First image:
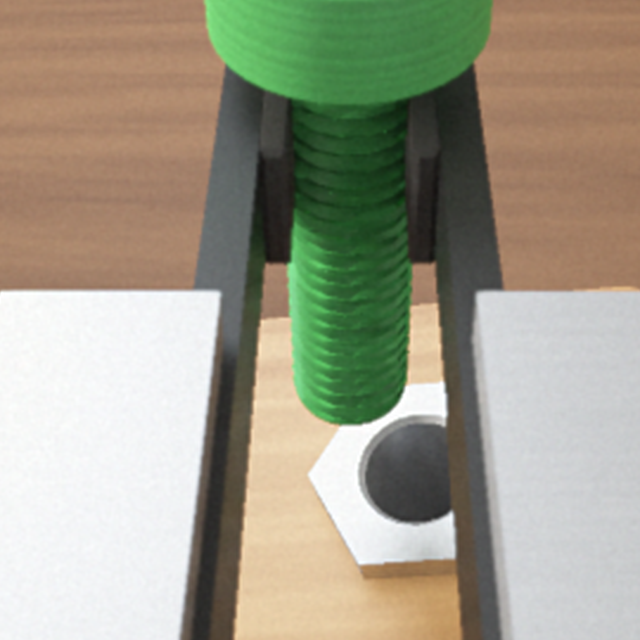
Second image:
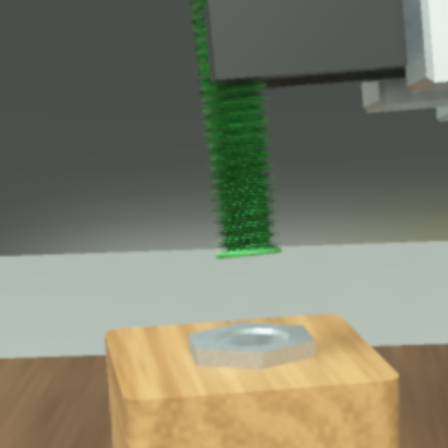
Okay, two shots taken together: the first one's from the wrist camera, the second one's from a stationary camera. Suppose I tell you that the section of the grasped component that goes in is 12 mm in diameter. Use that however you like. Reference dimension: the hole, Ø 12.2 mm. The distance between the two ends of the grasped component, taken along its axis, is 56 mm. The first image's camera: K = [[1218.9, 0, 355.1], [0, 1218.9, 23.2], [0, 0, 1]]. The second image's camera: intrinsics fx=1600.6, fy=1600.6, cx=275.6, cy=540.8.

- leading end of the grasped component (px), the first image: [350, 381]
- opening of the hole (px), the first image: [418, 467]
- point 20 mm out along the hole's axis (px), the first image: [386, 351]
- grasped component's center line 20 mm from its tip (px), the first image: [350, 242]
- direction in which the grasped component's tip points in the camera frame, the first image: [0.00, 0.81, 0.58]
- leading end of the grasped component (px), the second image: [249, 256]
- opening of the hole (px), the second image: [251, 336]
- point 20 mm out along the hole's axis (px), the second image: [246, 224]
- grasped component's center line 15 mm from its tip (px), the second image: [240, 167]
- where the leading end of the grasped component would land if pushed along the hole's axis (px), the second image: [253, 342]
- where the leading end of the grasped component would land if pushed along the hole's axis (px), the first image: [378, 467]

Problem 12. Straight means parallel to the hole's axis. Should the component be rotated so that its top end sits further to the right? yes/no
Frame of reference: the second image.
yes

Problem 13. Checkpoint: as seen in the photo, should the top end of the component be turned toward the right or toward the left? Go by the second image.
right

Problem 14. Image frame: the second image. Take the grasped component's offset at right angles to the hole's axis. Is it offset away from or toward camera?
Toward

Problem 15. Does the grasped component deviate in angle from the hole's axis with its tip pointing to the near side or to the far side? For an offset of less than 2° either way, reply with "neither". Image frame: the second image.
near side

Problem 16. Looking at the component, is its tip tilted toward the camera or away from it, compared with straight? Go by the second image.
toward

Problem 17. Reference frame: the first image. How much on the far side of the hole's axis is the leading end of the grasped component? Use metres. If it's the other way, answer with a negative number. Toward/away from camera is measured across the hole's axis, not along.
0.0016

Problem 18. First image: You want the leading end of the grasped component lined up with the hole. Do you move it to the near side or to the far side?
near side
